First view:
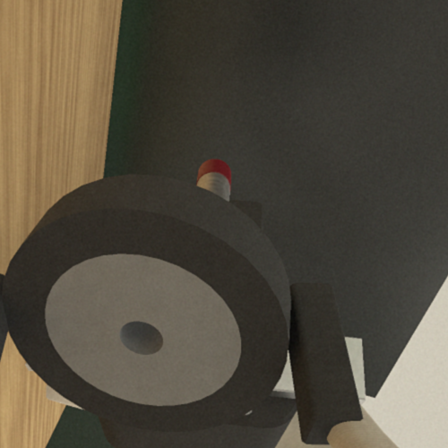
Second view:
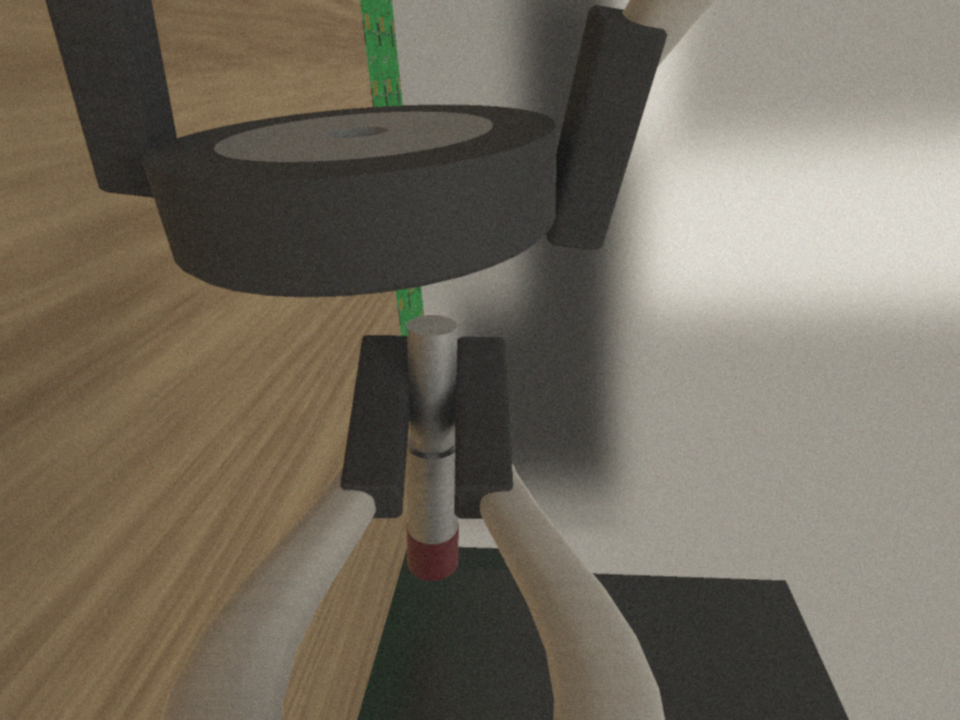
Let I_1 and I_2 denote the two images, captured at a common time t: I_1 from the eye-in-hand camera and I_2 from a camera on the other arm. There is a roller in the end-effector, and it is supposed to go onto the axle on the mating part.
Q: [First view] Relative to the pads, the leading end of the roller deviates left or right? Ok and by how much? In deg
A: Right, 11 degrees
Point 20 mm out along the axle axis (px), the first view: (197, 328)
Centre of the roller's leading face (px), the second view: (371, 225)
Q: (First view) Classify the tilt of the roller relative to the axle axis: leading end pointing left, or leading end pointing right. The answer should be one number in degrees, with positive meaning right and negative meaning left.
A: 5
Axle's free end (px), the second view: (432, 324)
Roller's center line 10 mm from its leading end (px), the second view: (360, 150)
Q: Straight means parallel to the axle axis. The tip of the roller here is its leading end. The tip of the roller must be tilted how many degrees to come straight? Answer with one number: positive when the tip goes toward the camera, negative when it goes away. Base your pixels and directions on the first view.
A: -2°
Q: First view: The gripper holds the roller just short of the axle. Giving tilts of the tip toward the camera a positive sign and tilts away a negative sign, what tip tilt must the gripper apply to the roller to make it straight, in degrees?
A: -2°
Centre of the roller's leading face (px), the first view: (156, 296)
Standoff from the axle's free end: 1.4 cm
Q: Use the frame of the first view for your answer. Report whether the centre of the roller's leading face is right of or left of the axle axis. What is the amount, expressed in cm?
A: Left, 0.9 cm
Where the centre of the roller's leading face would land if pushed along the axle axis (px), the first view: (165, 256)
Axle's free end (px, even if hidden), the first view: (204, 268)
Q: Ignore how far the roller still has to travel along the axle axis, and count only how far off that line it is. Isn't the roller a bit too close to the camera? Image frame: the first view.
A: Yes
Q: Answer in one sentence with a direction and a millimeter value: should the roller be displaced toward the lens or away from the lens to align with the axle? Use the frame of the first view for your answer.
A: It should be displaced 1 mm away from the lens.
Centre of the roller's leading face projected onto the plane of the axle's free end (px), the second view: (375, 318)
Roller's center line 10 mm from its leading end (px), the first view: (144, 330)
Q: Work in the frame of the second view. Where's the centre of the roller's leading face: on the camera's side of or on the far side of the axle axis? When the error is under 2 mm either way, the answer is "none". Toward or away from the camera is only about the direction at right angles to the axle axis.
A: Far side
